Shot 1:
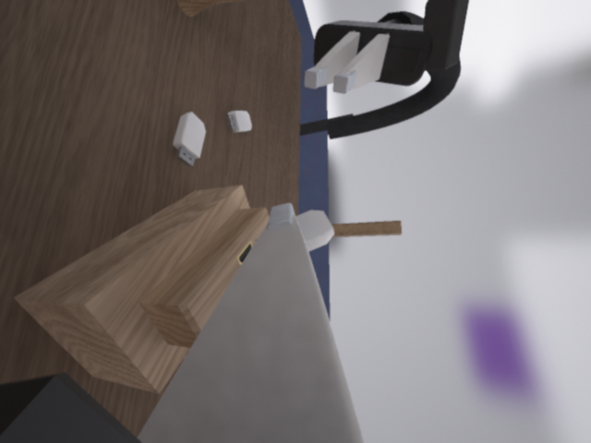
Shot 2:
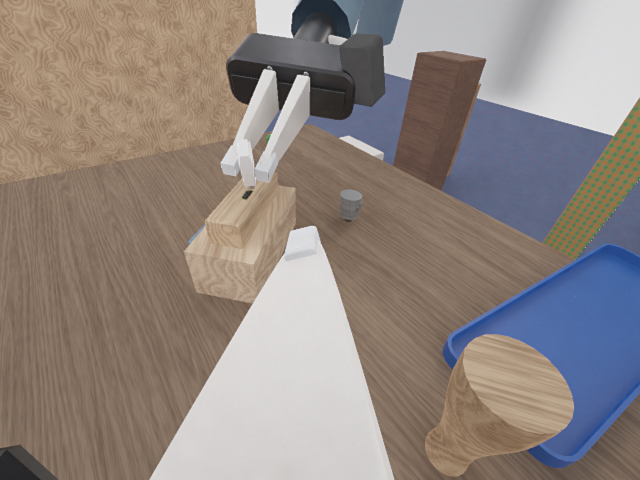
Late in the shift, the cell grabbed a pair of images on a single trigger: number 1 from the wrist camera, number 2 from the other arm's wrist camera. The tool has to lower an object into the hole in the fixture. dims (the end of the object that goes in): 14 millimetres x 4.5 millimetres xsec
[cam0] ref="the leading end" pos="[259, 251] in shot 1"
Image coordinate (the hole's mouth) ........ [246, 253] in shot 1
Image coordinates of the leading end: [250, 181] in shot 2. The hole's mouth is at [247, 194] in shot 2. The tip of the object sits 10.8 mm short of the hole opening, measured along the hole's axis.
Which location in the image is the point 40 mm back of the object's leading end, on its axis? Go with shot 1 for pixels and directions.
[326, 222]

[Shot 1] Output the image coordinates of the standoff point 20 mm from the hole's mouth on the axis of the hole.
[277, 253]

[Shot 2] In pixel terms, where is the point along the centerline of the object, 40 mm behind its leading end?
[243, 148]

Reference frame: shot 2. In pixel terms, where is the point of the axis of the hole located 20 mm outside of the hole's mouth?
[244, 172]

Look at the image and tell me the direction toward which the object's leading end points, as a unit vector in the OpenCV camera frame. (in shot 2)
[-0.09, 0.37, 0.92]

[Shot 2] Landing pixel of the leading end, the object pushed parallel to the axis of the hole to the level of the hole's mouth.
[252, 193]

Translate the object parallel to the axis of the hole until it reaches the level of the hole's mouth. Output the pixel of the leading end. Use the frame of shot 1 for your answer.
[241, 251]

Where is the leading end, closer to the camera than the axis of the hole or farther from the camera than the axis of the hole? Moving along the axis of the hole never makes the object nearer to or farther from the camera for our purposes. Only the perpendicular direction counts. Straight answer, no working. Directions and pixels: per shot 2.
Farther

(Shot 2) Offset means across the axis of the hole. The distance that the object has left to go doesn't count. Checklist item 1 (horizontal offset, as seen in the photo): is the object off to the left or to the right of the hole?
Right

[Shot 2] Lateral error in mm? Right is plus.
4 mm

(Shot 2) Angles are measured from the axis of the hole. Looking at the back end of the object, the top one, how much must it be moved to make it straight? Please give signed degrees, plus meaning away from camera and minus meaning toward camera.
+28°

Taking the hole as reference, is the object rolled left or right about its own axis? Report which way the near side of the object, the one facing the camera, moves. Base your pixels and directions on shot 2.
Right

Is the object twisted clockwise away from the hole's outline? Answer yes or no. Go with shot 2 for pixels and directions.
No
